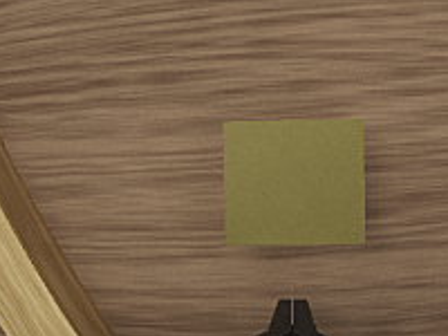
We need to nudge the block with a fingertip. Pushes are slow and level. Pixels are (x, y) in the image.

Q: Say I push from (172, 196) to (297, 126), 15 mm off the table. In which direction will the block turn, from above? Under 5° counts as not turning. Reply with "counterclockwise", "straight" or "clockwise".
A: clockwise
